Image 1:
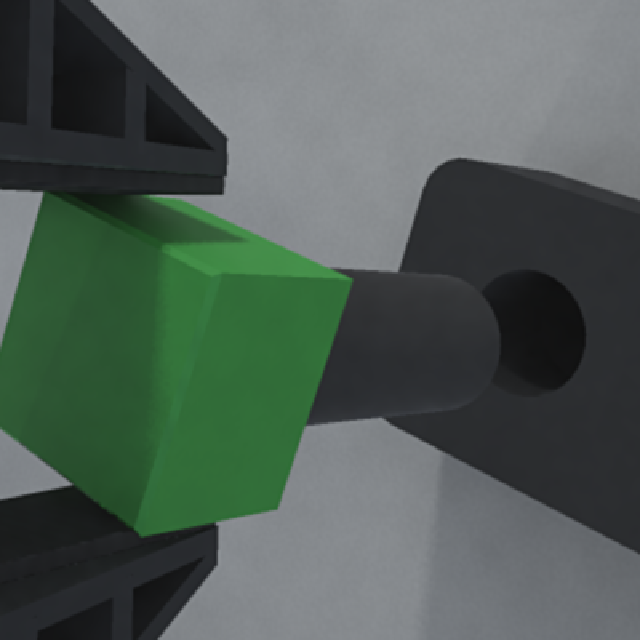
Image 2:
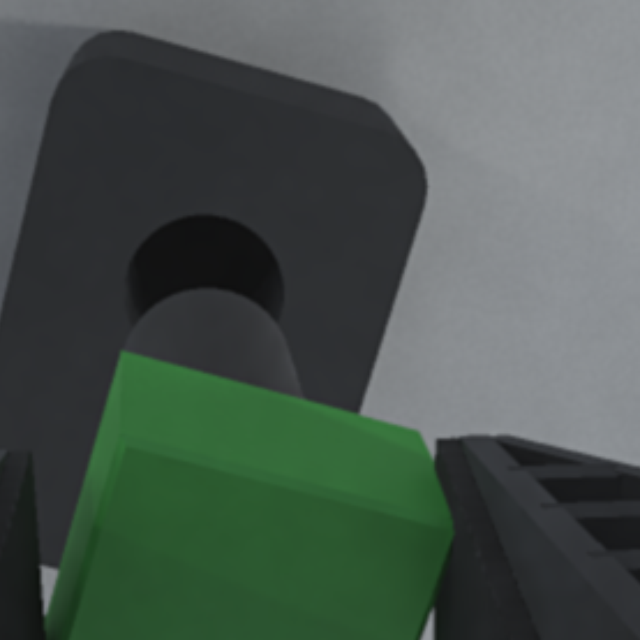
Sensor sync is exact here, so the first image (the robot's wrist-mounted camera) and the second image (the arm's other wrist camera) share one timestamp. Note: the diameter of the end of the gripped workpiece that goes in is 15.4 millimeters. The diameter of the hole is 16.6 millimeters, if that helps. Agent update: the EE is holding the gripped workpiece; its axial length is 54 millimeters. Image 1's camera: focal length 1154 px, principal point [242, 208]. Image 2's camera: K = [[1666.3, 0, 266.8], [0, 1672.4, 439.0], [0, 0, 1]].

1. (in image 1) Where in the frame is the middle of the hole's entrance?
[525, 333]
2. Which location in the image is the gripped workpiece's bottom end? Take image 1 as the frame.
[439, 342]
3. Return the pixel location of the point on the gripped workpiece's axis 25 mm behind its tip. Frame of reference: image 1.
[307, 345]
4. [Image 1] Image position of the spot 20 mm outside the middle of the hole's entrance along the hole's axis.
[447, 339]
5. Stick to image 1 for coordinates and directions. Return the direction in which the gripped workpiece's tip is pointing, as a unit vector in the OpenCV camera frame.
[0.64, 0.08, 0.76]
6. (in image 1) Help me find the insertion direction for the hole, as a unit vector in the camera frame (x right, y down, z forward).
[0.64, 0.04, 0.76]
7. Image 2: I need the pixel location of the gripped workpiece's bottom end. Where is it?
[206, 371]
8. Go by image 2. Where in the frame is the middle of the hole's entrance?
[204, 293]
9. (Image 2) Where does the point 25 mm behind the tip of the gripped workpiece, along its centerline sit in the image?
[219, 469]
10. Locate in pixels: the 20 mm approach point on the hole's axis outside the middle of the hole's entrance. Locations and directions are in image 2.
[206, 349]
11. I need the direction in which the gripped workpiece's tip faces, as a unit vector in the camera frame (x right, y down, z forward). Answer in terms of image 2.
[-0.08, -0.33, 0.94]
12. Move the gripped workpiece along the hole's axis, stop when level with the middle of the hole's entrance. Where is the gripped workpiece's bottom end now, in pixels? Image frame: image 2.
[203, 303]
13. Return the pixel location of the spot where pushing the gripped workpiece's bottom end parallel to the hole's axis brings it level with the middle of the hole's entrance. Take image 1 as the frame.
[532, 334]
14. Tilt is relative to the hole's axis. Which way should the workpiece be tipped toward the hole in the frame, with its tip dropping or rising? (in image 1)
rising
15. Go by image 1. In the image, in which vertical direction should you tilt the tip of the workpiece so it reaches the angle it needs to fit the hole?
Up
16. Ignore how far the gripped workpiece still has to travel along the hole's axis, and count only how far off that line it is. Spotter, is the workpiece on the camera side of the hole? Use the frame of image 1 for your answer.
Yes
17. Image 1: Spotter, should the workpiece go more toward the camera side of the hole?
No
